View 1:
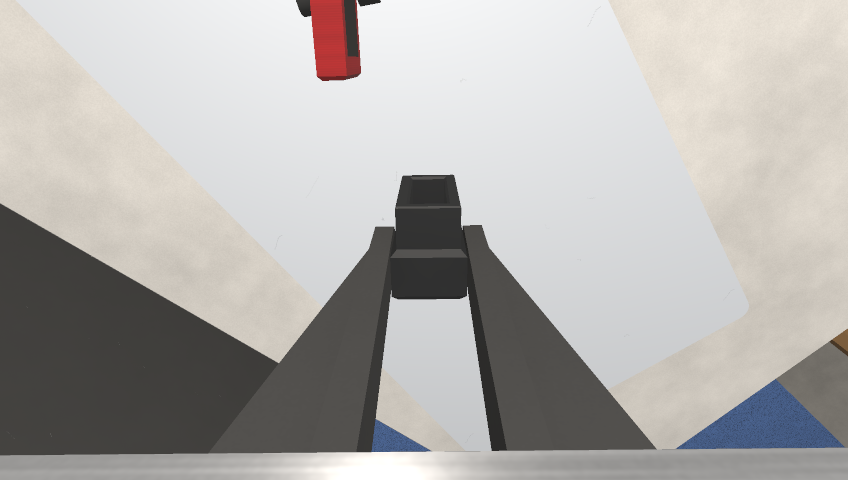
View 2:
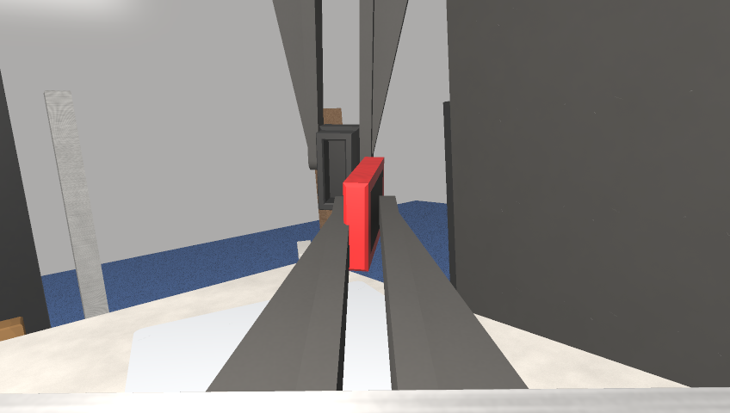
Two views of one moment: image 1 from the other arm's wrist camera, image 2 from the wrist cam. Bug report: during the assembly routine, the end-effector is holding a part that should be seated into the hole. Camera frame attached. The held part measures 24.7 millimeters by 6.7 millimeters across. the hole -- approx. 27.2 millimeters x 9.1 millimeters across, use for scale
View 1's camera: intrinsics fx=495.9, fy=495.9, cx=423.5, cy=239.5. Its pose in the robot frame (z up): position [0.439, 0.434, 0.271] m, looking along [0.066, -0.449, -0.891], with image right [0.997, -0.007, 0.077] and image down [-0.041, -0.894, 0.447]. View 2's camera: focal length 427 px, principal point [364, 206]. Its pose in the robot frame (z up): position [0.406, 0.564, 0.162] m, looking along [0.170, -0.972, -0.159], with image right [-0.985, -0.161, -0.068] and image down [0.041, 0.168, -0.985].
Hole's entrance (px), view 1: [428, 188]
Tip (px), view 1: [341, 78]
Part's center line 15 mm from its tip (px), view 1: [336, 11]
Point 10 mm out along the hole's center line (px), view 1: [427, 150]
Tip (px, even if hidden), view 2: [374, 191]
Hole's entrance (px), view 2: [334, 172]
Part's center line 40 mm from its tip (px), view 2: [356, 227]
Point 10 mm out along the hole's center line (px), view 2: [329, 177]
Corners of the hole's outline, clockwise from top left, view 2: [323, 140], [344, 141], [345, 204], [324, 203]
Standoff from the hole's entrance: 0.0280 m
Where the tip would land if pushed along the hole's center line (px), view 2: [383, 174]
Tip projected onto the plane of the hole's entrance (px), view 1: [349, 189]
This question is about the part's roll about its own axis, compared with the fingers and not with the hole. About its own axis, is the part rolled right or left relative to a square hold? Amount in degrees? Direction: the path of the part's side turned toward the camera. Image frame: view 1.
0°
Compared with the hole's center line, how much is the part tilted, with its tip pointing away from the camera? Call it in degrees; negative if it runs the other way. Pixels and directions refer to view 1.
0
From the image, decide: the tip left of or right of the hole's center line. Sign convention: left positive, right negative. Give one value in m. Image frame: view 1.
0.0208
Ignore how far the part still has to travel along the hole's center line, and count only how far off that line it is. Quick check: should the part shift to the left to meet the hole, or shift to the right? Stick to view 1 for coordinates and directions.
It should shift to the right.
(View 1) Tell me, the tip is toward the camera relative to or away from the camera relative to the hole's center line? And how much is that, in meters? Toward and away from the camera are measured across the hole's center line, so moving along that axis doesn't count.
Away, 0.0019 m
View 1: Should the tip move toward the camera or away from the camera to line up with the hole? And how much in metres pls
Toward, 0.0019 m
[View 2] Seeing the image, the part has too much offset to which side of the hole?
The right
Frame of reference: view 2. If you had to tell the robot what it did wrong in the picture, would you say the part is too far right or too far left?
I'd say it's too far right.
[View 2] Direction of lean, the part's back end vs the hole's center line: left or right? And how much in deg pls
0°
